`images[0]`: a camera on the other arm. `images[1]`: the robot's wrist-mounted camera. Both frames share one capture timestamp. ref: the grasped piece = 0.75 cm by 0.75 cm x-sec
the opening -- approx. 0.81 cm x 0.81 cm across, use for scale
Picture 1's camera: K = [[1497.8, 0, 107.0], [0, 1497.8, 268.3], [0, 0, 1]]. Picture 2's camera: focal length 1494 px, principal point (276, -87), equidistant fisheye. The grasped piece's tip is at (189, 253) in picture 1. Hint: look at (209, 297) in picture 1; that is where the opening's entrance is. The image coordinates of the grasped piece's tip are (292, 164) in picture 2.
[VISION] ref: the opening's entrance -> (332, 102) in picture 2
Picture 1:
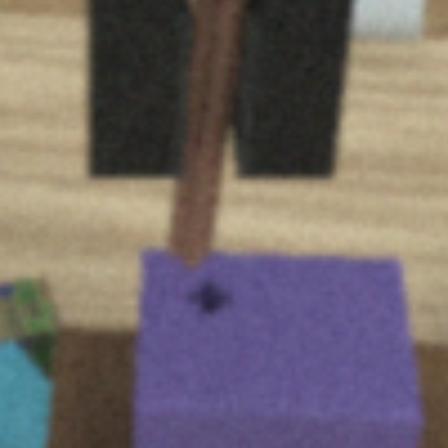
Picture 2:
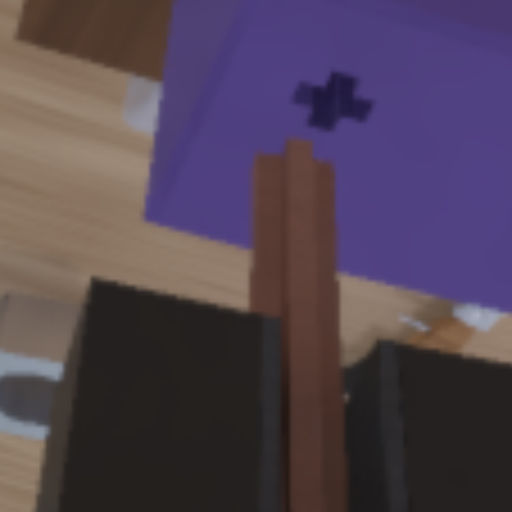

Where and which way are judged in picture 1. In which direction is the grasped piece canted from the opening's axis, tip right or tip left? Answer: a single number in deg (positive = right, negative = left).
-3
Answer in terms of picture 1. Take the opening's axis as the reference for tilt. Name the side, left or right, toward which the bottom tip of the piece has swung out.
left
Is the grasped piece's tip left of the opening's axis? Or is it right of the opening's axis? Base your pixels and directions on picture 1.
left
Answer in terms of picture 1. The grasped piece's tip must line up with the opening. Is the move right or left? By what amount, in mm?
right, 4 mm
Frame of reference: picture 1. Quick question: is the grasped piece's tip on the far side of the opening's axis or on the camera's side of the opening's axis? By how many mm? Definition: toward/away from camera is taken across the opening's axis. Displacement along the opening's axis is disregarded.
0 mm
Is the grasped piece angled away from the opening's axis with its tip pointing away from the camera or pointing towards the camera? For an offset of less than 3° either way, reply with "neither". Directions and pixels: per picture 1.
neither
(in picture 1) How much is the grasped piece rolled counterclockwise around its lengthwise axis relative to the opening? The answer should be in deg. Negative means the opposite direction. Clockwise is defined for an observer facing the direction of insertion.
9
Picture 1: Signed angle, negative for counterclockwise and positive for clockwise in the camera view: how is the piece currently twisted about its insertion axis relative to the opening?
-9°
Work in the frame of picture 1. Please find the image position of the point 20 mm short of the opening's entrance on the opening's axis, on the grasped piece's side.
(215, 216)
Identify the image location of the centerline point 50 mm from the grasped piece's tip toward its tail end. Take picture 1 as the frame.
(218, 22)
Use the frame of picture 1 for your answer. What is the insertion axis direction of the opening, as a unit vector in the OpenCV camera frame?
[-0.01, 0.71, 0.70]
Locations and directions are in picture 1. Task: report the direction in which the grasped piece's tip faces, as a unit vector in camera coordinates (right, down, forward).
[-0.05, 0.71, 0.71]
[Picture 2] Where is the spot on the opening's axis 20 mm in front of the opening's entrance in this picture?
(329, 252)
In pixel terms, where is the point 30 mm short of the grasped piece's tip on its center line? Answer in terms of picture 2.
(296, 430)
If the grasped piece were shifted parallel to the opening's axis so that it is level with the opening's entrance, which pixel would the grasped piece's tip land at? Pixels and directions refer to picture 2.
(295, 88)
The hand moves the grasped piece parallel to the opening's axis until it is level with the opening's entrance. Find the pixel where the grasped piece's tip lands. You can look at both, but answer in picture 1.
(186, 295)
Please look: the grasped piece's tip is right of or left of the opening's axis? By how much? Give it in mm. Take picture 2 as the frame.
left, 4 mm
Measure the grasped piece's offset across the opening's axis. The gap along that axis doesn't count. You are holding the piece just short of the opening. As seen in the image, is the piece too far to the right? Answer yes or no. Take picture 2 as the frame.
No
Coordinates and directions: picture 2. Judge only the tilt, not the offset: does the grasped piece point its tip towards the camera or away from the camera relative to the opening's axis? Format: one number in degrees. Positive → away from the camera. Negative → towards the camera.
-1
